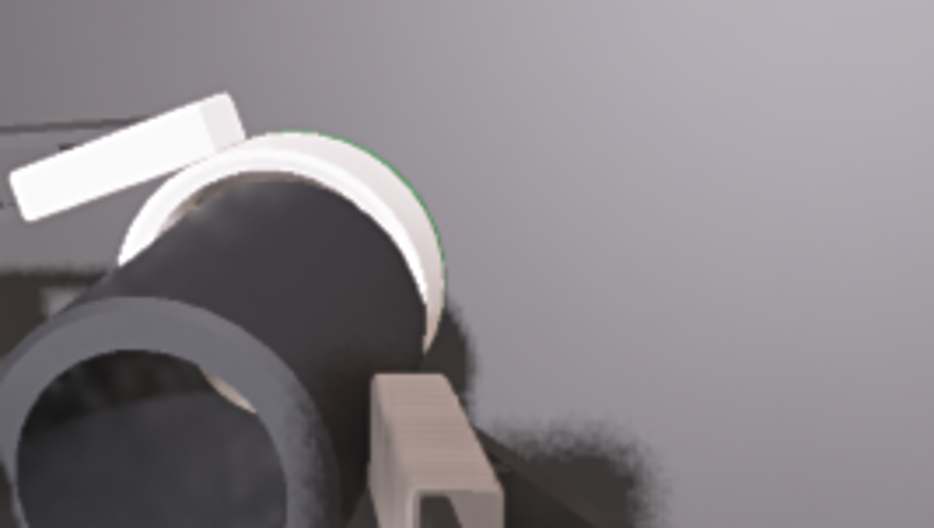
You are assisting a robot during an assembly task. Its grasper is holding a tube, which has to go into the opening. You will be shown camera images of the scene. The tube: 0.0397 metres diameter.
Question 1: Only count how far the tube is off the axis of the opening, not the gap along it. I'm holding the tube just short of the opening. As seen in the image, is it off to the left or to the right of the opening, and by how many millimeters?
To the right, 4.9 mm
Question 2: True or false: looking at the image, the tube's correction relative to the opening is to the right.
False
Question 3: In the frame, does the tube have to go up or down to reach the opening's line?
It has to go down in the frame.
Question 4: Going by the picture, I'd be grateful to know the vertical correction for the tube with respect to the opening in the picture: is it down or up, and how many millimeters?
Down, 1.1 mm
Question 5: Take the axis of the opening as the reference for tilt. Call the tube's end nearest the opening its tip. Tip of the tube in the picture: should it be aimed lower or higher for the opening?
lower
